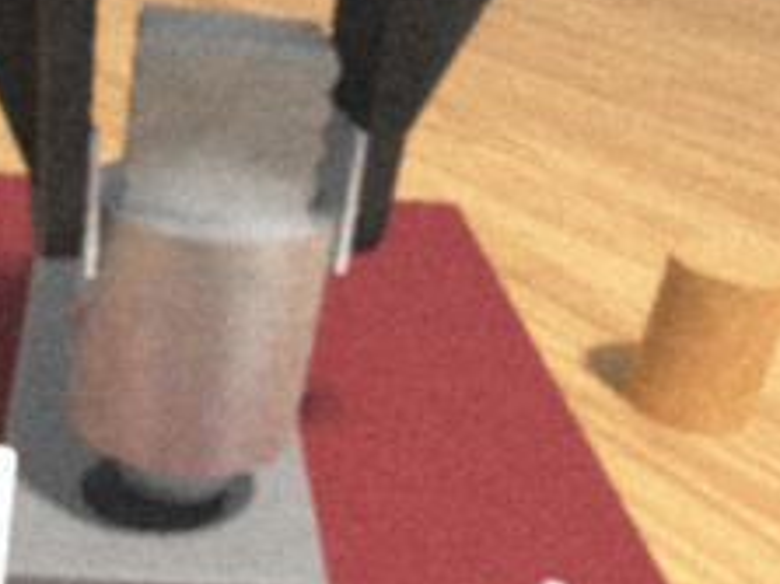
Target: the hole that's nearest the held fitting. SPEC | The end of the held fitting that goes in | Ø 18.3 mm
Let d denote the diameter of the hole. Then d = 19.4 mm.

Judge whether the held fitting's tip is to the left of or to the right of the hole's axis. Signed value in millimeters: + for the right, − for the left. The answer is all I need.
2.2
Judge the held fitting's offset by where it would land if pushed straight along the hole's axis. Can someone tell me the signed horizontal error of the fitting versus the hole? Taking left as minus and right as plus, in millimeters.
+2.2 mm
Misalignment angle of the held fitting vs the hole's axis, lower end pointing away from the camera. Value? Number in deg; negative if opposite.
-1
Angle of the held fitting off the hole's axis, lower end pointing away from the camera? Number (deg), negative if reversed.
-1
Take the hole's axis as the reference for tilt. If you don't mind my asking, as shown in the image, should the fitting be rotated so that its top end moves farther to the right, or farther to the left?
Its top end should move 2° farther to the left.
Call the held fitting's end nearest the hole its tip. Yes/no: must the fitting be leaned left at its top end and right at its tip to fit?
yes
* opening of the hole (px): (153, 490)
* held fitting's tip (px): (172, 475)
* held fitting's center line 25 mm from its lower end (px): (198, 295)
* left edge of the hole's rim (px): (79, 483)
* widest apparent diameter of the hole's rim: 149 px
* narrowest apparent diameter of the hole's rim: 80 px
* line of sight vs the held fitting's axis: 59°
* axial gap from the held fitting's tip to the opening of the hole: 2.4 mm
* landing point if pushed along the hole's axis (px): (170, 490)
